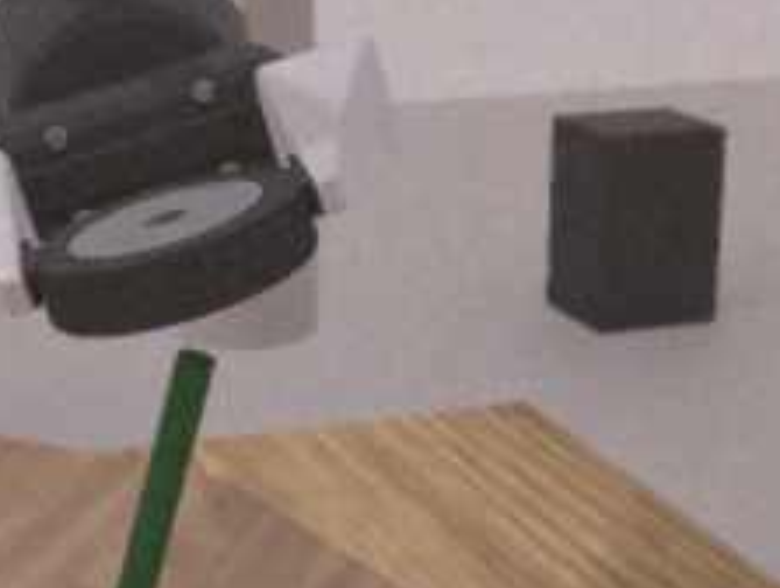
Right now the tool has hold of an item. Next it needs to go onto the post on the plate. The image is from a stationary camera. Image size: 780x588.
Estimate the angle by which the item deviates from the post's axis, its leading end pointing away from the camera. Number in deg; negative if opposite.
-2

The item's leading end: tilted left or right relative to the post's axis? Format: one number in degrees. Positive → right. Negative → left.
31

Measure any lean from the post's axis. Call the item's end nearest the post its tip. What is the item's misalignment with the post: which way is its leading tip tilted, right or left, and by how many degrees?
Right, 31 degrees

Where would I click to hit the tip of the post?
[196, 357]

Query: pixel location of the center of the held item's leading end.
[185, 281]

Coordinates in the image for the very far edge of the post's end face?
[198, 349]

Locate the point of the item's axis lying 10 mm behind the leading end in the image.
[169, 232]

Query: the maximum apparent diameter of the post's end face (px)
40 px

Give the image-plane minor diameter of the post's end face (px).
15 px

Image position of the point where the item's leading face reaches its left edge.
[53, 316]

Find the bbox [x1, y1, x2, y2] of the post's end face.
[176, 348, 216, 366]

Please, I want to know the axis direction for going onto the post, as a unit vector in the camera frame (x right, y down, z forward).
[-0.25, 0.90, 0.35]

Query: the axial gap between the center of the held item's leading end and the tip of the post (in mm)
14 mm

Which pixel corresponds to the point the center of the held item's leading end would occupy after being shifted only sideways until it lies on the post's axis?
[213, 291]

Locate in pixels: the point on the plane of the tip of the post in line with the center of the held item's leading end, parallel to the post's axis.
[169, 346]

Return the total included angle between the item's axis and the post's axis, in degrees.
31°
